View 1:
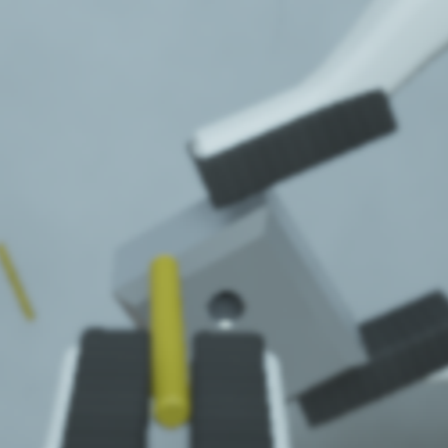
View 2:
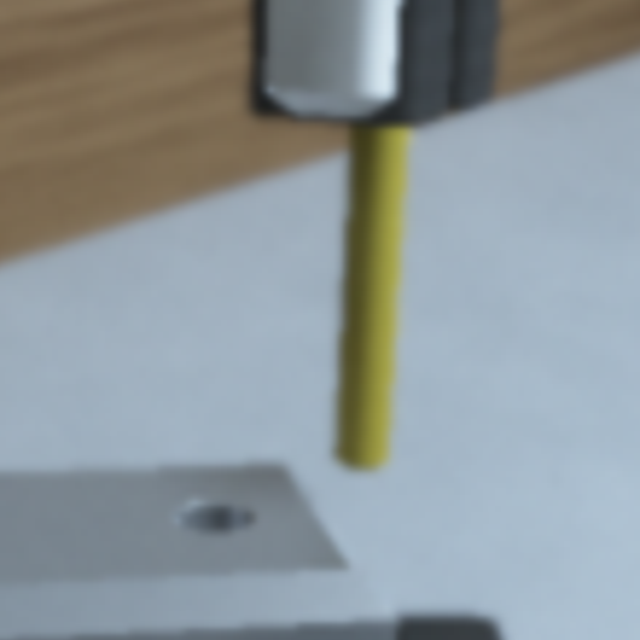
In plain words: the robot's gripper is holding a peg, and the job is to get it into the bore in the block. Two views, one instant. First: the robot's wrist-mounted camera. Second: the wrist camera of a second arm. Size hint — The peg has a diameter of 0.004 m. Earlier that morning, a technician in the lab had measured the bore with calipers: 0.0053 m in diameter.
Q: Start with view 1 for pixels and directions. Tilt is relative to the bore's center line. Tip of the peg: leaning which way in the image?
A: Left
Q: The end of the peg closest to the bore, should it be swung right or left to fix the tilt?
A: It should be swung right.
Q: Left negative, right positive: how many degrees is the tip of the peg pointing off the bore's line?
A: -2°
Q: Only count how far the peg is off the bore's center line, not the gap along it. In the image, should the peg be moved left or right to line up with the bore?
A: Right
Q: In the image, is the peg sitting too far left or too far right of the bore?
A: Left
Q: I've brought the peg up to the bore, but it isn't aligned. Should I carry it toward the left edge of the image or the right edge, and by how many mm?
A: The right edge, 8.1 mm
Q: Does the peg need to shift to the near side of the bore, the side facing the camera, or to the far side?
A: far
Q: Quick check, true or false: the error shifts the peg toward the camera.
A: True
